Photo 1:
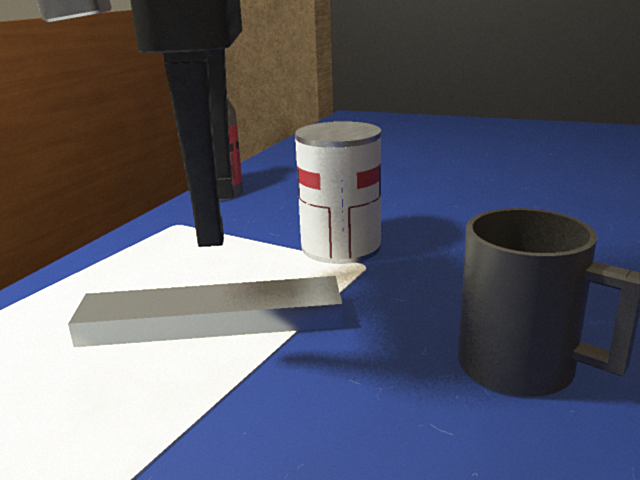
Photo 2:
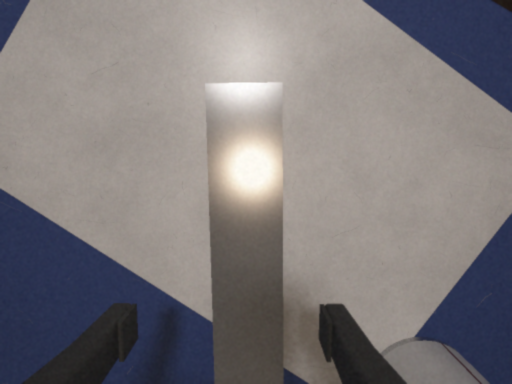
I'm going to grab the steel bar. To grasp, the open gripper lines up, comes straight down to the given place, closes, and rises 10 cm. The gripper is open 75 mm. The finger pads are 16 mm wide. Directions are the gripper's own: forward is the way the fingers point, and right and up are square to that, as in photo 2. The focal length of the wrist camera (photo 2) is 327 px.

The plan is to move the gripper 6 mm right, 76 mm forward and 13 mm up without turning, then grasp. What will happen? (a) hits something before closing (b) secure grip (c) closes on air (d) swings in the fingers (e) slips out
b
